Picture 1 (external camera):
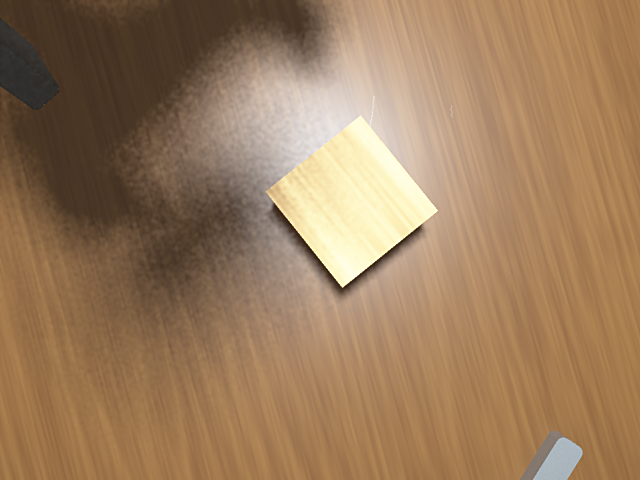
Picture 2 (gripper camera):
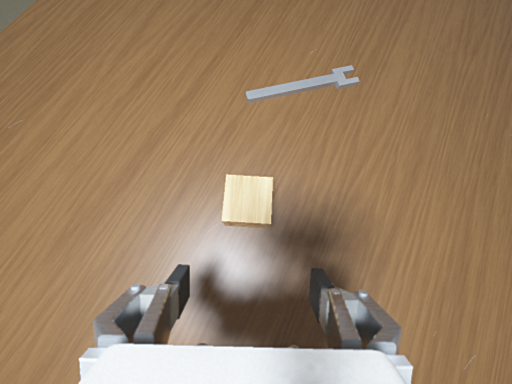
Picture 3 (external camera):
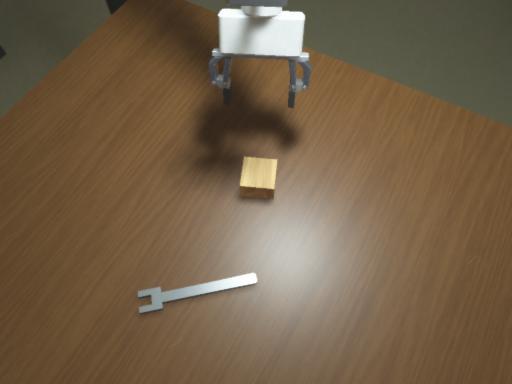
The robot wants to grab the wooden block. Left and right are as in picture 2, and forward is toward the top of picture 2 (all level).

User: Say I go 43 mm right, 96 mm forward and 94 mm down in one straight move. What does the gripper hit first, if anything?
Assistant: The wooden block
